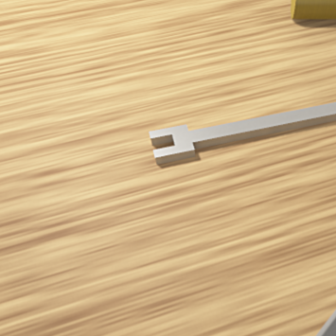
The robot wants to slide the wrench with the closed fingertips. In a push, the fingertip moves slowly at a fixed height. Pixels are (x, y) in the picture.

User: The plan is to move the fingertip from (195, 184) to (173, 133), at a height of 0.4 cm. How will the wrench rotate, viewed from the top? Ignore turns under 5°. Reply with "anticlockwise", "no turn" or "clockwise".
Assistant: clockwise
